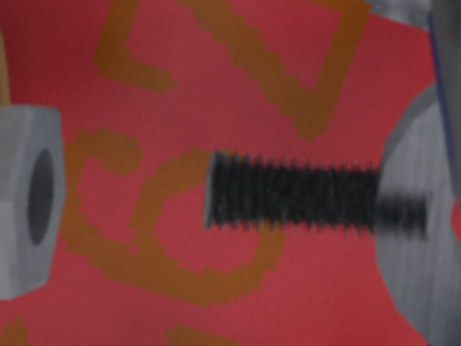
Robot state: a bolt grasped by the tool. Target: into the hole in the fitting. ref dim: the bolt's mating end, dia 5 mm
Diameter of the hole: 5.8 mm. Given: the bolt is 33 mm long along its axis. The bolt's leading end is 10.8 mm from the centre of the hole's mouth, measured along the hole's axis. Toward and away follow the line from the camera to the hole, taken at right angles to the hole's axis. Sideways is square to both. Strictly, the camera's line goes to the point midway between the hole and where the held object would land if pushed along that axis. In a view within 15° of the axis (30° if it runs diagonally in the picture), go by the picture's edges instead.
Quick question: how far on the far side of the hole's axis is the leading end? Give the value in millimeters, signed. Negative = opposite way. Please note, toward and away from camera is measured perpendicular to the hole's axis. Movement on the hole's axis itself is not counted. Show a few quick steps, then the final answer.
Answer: Leading end at (207, 188), hole at (41, 196)
Gap along the axis ≈ 10.8 mm
Pushed straight in, it lands at (41, 195)
Its miss has a component of 0.2 px closer to the camera
Scale that way ≈ 4.44 px/mm
Offset = 0.2 / 4.44 = 0.0 mm
Answer: 0.0
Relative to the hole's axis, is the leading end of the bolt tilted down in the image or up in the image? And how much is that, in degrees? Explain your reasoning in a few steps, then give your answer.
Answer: Leading end at (207, 188)
10 mm back along its center line: (361, 199)
If it were straight, that would be at (361, 182)
The difference has a component of 16.3 px down in the image
At about 16.77 px/mm, that's 16.3 / 16.77 = 1.0 mm
Its rear end leans asin(1.0 / 10) = 6° that way, so its leading end points up in the image
Answer: Up, 6°
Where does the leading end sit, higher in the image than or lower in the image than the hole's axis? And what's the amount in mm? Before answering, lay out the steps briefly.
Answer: Leading end at (207, 188), hole at (41, 196)
Gap along the axis ≈ 10.8 mm
Pushed straight in, it lands at (41, 195)
Its miss has a component of 1.0 px up in the image
Scale that way ≈ 16.99 px/mm
Offset = 1.0 / 16.99 = 0.1 mm
Answer: Higher, 0.1 mm
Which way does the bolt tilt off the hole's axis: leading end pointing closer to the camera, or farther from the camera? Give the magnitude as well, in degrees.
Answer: Closer, 3°
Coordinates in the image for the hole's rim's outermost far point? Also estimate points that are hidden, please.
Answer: (53, 195)
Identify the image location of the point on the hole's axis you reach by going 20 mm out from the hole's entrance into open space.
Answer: (350, 184)
